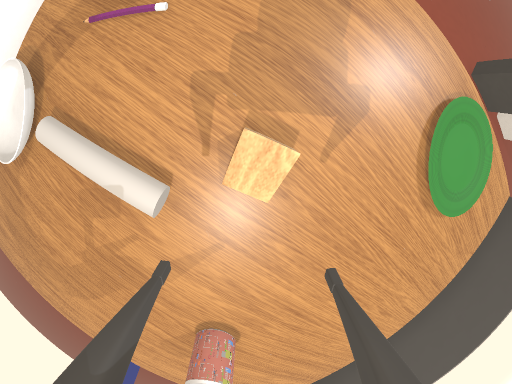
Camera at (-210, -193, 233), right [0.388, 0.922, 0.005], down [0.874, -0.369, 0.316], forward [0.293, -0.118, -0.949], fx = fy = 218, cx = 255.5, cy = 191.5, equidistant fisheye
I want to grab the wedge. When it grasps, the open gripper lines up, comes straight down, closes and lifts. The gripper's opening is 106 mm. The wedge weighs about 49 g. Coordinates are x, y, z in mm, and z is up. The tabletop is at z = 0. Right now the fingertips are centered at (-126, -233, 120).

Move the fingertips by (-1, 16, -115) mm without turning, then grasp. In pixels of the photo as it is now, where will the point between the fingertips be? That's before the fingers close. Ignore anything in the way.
(263, 200)

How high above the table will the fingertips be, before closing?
5 mm

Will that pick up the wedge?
No.

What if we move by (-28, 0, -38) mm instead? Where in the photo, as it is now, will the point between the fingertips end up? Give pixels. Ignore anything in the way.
(234, 213)

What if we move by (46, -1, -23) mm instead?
(269, 292)
